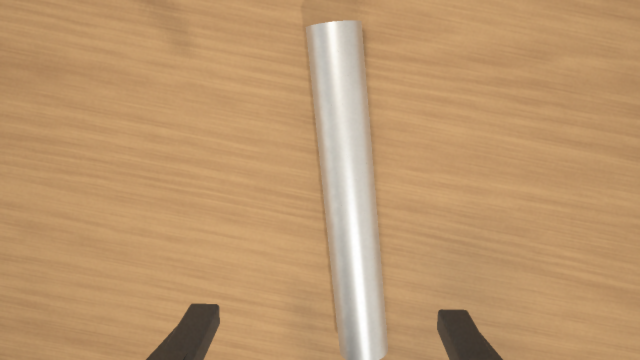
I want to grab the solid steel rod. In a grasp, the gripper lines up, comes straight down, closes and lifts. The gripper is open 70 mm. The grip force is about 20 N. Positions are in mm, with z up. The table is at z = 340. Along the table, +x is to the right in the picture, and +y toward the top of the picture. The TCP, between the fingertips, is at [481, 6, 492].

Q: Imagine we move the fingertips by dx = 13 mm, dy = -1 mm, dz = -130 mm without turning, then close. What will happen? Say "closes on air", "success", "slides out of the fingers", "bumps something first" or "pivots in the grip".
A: slides out of the fingers

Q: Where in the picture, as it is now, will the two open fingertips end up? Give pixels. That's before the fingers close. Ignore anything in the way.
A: [292, 208] and [412, 210]

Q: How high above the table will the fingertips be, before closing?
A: 22 mm
